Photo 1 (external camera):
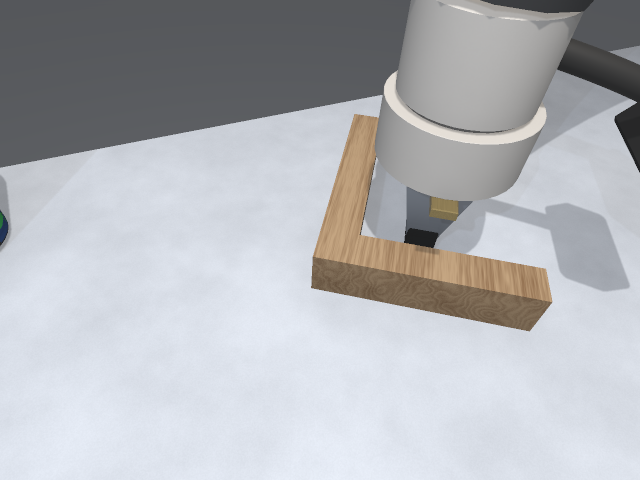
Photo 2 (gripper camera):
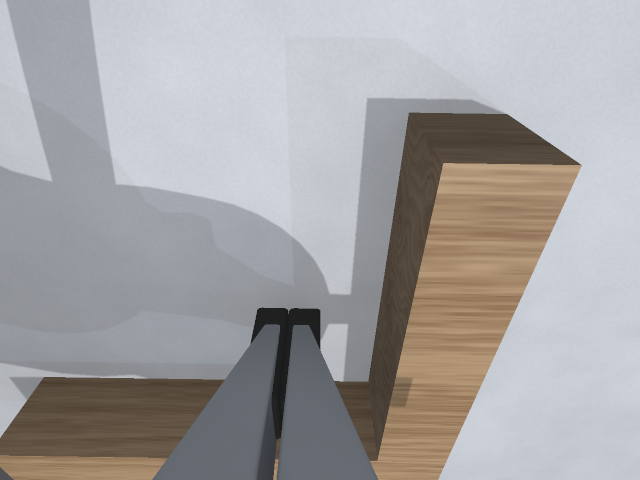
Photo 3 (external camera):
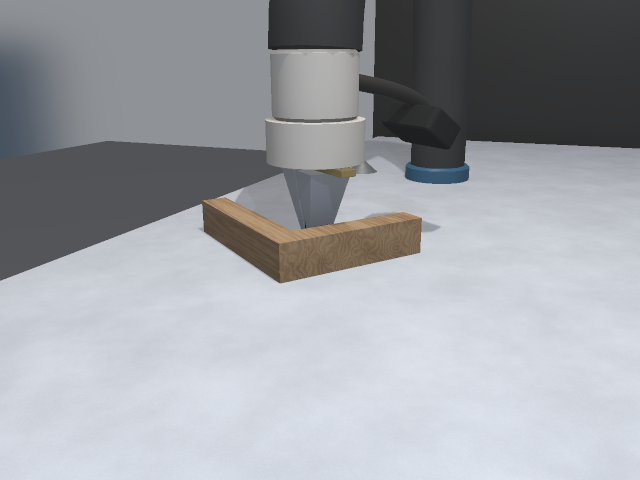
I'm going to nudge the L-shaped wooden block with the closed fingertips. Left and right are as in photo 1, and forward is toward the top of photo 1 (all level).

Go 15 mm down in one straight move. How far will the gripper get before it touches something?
About 7 mm
